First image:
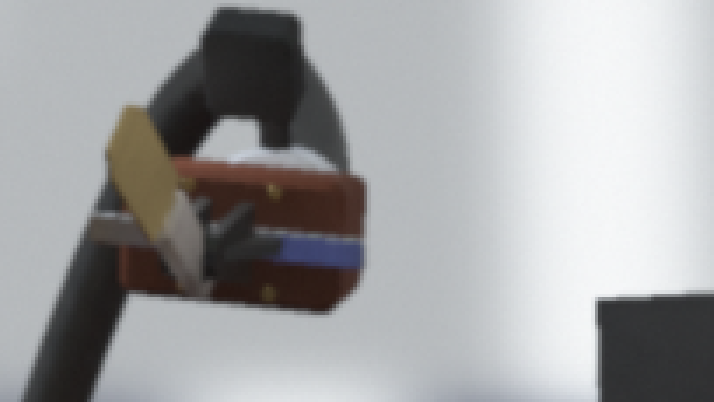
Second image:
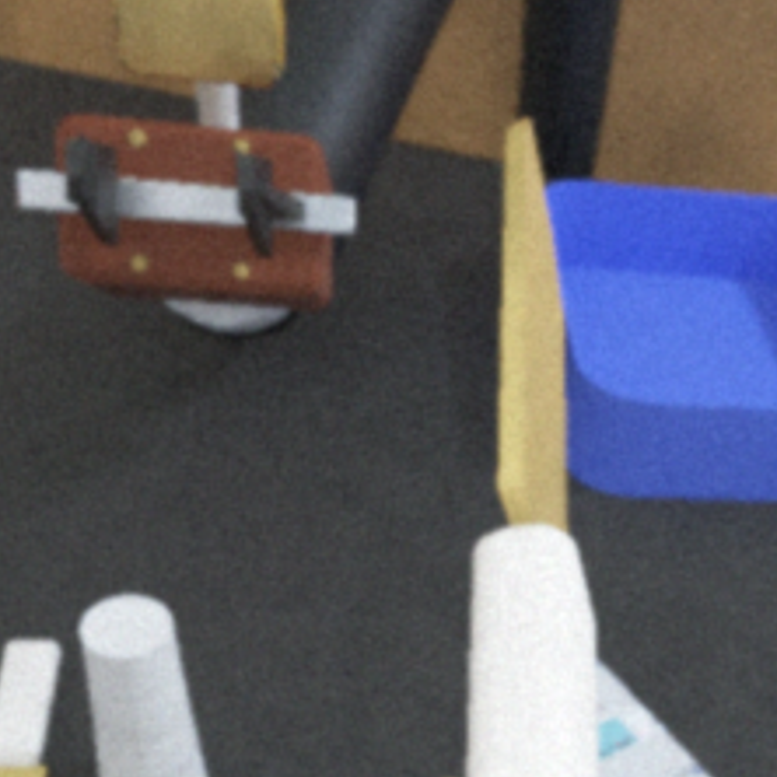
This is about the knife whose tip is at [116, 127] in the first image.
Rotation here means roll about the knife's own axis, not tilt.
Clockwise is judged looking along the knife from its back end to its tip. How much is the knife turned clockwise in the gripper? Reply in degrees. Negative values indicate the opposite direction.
-10
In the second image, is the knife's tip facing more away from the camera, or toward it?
Away
